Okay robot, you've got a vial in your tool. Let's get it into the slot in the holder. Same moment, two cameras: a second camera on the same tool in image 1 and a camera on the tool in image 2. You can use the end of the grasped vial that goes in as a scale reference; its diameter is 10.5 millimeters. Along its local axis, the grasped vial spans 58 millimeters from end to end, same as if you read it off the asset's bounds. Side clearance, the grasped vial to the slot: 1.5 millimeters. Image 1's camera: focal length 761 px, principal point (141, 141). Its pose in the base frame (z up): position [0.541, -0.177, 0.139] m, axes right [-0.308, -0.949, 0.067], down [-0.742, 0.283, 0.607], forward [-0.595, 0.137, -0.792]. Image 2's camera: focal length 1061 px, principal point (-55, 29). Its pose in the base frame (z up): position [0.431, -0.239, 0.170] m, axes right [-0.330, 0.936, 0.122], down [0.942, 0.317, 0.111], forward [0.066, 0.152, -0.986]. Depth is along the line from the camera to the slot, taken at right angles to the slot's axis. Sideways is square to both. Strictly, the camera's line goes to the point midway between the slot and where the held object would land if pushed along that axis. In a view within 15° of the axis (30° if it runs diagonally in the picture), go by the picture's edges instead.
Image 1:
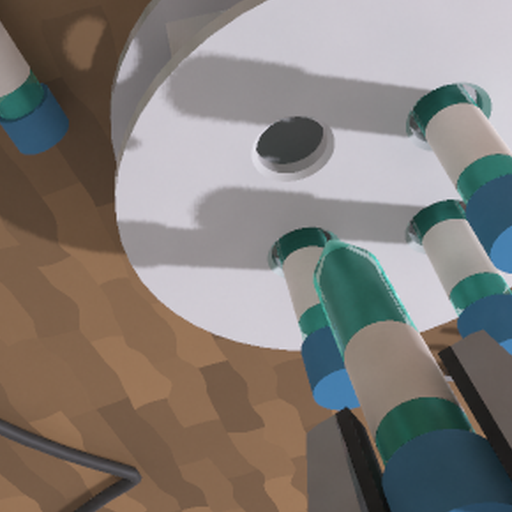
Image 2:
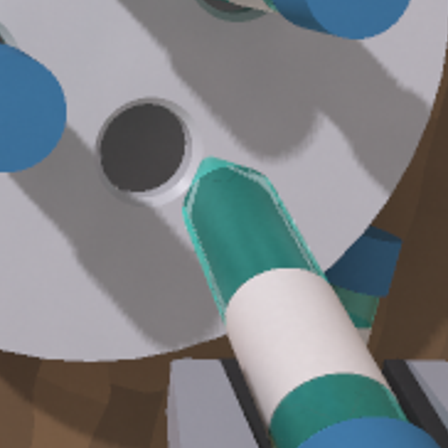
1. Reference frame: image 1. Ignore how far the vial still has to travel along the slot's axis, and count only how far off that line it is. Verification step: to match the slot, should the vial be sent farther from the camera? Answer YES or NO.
NO
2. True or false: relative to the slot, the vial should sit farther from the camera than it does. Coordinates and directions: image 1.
False
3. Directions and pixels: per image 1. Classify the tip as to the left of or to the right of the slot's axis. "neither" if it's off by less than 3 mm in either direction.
neither
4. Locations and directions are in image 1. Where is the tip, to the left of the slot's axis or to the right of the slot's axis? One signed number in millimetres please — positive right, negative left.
0.7
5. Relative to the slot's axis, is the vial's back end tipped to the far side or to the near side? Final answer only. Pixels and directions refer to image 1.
near side
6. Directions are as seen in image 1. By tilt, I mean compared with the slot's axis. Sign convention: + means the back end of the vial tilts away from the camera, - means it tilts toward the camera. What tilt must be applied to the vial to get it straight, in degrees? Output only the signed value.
+16
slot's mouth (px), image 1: (293, 149)
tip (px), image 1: (332, 246)
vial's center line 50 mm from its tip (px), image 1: (445, 482)
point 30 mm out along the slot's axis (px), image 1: (336, 268)
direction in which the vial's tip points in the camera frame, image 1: [0.00, -0.37, 0.93]
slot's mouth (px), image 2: (148, 152)
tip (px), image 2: (210, 166)
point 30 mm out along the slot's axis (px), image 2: (232, 213)
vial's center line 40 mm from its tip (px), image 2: (322, 399)
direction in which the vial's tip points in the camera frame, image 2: [0.00, -0.37, 0.93]
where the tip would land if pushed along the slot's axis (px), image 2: (151, 128)
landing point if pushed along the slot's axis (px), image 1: (301, 161)
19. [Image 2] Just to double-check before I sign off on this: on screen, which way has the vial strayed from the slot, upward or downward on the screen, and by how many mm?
Upward, 3.5 mm
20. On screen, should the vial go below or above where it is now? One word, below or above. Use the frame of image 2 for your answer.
below
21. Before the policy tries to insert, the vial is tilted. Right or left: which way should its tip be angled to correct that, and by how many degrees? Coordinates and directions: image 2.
Left, 7 degrees
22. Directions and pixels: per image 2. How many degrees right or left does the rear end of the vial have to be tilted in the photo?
7° right.
